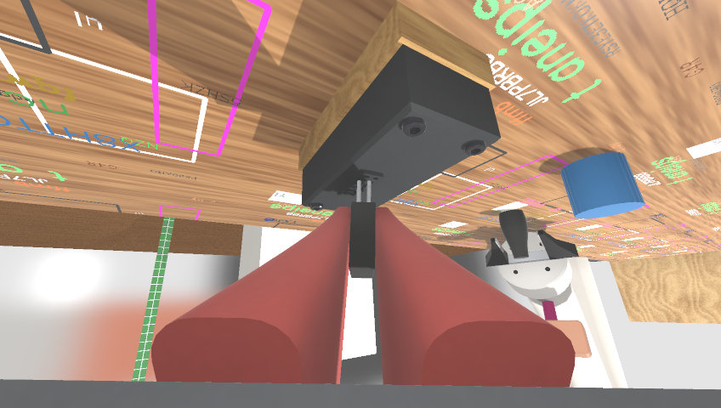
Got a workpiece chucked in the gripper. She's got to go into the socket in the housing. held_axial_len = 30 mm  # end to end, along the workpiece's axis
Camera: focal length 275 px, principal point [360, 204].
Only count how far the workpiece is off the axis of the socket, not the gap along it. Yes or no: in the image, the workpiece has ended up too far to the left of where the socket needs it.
No
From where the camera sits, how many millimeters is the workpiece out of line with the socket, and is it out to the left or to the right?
1.8 mm, to the right
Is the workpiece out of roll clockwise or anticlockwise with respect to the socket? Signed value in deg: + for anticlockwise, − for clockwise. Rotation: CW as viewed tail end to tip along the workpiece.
30
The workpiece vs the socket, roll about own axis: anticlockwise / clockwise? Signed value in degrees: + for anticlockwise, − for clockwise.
30
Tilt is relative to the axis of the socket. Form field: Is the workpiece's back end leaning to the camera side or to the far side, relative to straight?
The back end leans 4° to the camera side.
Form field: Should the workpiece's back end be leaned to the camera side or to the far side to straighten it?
The back end should be leaned 4° to the far side.
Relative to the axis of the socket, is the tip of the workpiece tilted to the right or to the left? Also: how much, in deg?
right, 4 degrees
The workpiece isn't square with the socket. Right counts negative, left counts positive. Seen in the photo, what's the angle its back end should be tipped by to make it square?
-4°
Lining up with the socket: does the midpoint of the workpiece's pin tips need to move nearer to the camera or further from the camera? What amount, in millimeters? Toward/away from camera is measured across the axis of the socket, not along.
further, 0.3 mm
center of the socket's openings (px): [358, 186]
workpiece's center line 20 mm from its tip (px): [362, 243]
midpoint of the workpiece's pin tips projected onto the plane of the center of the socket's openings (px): [363, 186]
